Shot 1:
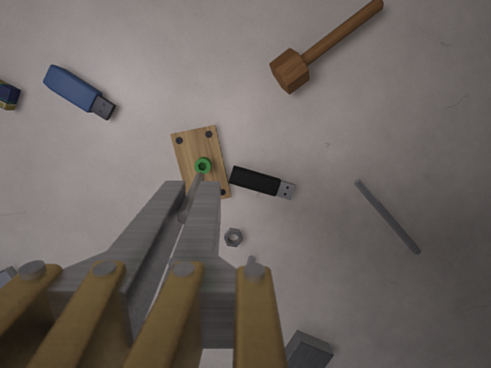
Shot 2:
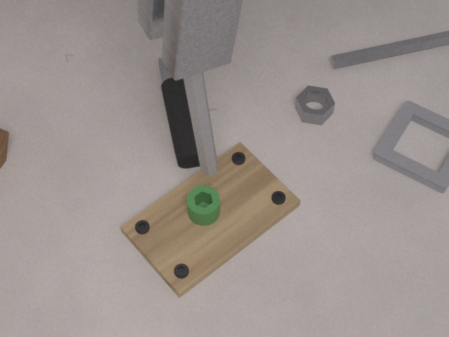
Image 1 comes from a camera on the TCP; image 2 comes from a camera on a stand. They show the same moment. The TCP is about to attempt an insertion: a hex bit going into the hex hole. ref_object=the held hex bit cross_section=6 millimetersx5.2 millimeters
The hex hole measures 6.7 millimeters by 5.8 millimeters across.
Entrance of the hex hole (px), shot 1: (202, 166)
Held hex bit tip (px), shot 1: (200, 176)
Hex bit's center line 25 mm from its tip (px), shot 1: (197, 184)
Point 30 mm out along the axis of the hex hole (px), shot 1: (195, 176)
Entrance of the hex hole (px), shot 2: (203, 199)
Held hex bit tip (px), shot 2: (209, 169)
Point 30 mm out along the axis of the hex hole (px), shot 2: (201, 150)
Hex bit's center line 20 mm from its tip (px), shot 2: (203, 131)
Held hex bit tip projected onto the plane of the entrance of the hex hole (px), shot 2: (210, 194)
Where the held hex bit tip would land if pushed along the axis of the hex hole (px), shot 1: (203, 170)
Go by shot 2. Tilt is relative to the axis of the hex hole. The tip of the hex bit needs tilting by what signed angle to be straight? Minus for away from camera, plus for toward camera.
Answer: -2.7°
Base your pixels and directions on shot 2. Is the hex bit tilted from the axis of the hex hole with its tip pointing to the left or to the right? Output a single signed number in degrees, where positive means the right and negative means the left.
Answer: 4.8
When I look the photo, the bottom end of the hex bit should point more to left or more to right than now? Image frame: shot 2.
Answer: left
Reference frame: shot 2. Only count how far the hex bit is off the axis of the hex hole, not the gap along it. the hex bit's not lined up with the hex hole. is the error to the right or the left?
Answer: to the right
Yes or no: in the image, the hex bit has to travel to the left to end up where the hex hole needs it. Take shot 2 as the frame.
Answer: Yes
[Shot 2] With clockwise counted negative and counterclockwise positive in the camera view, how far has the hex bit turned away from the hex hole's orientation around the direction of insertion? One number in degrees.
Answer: -12.7°
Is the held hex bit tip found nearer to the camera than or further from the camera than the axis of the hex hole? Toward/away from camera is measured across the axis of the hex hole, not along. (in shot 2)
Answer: Further
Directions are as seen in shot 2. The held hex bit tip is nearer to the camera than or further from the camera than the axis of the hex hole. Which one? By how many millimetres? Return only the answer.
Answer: 2.1 mm further
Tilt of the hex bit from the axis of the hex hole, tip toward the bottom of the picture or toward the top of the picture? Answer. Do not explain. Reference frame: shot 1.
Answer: Down
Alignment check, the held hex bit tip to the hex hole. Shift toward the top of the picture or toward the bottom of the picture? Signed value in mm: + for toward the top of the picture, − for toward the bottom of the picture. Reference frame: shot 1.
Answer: 3.1
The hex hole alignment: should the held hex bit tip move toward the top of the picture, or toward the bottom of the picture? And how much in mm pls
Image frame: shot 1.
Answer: 3.1 mm up
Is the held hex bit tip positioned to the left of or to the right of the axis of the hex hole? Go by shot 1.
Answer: Right
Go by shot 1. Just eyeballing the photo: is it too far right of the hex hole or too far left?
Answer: It's too far right.
